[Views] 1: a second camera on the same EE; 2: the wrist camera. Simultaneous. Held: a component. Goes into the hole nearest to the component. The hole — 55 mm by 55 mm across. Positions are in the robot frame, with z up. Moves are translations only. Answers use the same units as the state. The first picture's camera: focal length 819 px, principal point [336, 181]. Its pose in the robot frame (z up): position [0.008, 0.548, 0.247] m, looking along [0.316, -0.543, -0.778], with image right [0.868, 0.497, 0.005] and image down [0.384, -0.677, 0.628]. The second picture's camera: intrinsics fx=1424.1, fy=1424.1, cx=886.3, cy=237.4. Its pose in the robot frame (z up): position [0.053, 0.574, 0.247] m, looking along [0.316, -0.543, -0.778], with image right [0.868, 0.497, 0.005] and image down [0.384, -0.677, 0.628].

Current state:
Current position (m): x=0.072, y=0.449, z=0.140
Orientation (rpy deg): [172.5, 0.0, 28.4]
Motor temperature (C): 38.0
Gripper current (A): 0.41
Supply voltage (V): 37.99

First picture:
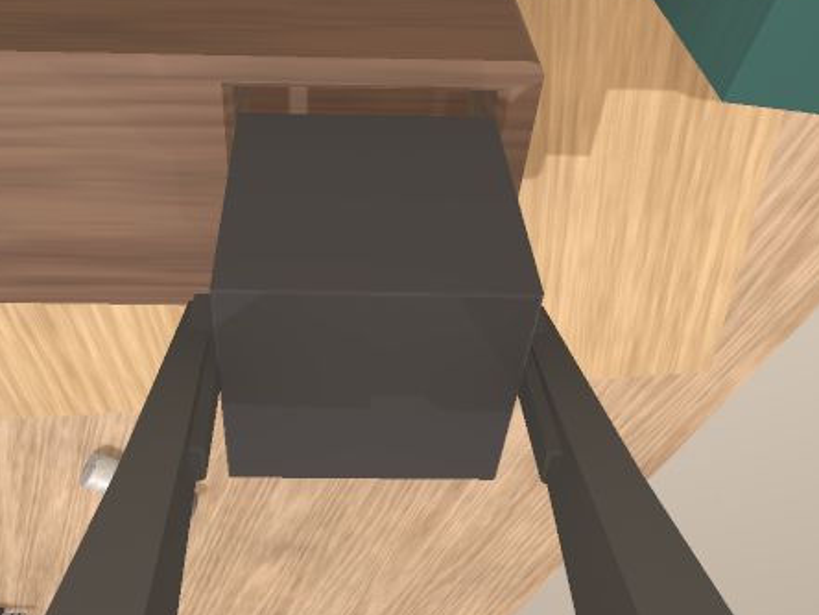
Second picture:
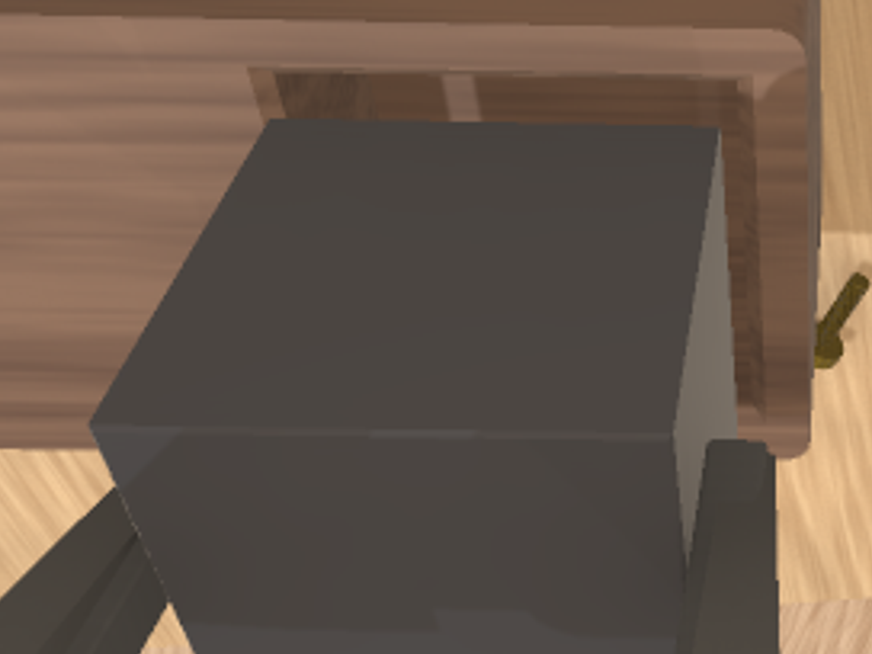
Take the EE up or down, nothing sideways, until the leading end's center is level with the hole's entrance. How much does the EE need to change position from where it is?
x=0.000, y=0.000, z=-0.005
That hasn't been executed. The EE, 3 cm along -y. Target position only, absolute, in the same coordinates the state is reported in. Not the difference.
x=0.072, y=0.419, z=0.140
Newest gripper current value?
0.41 A
